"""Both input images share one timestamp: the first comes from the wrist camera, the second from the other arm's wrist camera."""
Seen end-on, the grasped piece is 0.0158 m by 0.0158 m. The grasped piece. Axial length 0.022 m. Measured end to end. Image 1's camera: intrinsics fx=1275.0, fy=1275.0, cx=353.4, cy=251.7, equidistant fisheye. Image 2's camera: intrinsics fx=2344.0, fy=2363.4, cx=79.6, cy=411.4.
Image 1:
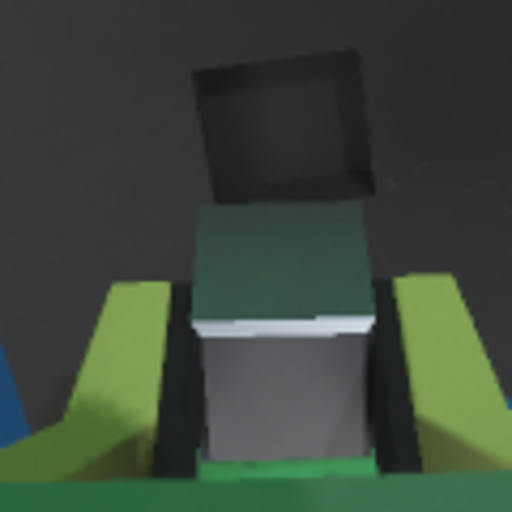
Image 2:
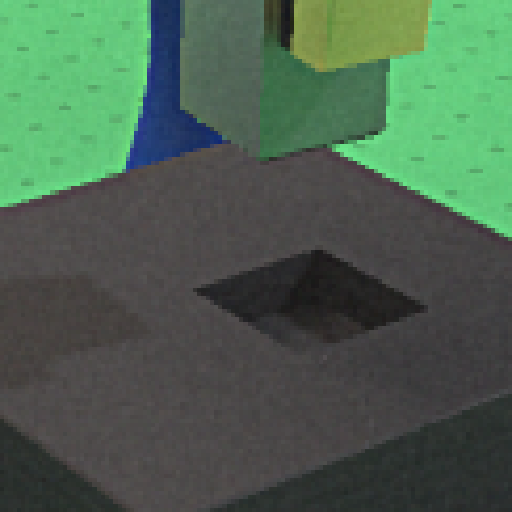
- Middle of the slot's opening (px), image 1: (285,135)
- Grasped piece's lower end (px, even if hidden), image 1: (281,265)
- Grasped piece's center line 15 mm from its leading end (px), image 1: (283,353)
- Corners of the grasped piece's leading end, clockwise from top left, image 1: (209,208), (350,204), (349,320), (216,323)
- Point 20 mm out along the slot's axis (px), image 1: (288,221)
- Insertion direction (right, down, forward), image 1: [-0.06, -0.51, 0.86]
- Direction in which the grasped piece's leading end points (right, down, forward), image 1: [-0.06, -0.53, 0.85]
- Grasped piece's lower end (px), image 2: (281,126)
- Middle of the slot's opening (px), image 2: (310,299)
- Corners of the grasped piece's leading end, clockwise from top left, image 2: (192,116), (300,92), (372,136), (261,163)
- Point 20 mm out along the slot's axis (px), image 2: (320,132)
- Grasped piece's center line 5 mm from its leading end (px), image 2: (283,82)
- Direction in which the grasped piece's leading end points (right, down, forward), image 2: [0.01, 0.86, 0.50]
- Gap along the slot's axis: 21.2 mm
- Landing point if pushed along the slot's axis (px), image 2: (272,304)
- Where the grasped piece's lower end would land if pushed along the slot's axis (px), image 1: (279,170)

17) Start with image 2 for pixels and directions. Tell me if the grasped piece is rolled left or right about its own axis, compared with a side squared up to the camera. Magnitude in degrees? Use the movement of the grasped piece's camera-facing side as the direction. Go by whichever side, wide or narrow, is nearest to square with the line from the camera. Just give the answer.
Right, 34°

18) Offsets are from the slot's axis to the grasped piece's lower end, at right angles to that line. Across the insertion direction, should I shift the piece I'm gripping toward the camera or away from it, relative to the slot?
I should shift it away from the camera.

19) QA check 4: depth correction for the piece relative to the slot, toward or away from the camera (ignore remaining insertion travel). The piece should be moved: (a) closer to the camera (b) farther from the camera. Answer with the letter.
b

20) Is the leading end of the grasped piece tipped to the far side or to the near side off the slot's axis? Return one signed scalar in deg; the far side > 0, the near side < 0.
1

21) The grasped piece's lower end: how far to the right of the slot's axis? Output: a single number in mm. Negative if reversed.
-4.2

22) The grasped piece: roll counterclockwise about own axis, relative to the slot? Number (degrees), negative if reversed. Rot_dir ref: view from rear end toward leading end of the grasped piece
-7

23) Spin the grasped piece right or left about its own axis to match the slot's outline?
Right

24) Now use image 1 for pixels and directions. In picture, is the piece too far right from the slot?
No
